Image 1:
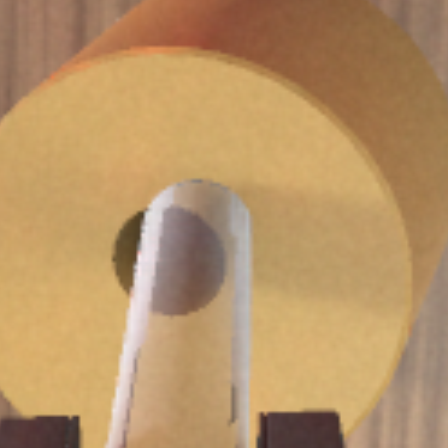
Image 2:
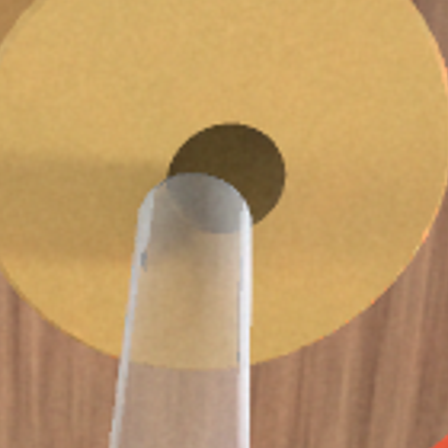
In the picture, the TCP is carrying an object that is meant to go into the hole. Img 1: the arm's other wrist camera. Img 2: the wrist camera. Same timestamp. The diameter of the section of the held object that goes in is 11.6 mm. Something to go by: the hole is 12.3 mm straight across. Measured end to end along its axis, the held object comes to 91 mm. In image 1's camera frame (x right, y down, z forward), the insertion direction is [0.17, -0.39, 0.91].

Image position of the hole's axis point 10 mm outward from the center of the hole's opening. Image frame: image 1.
x=147, y=290
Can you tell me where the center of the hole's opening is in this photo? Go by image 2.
x=226, y=179
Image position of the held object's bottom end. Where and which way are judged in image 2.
x=194, y=221
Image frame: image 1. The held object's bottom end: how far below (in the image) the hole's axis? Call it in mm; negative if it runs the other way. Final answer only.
-3.9
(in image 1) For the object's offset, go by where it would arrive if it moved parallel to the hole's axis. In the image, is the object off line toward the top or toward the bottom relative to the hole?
Toward the top
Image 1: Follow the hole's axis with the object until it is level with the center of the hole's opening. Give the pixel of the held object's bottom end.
x=200, y=227
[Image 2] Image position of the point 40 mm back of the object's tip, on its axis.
x=181, y=419
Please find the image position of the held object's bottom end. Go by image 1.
x=198, y=230
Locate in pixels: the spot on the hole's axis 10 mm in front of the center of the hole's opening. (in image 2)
x=243, y=223
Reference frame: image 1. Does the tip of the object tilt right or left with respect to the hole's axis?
left
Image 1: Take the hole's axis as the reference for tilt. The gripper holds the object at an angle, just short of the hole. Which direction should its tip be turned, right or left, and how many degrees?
Right, 10.5 degrees
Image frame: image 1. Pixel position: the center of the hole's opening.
x=169, y=261
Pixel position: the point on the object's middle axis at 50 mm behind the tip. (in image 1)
x=181, y=417
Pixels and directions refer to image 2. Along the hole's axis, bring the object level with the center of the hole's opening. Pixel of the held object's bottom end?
x=192, y=216
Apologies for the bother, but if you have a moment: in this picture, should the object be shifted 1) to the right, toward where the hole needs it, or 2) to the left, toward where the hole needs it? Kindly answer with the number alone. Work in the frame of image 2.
1
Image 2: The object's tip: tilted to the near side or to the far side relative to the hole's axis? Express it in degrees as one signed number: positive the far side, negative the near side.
5.2
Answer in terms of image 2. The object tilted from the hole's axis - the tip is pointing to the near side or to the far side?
far side
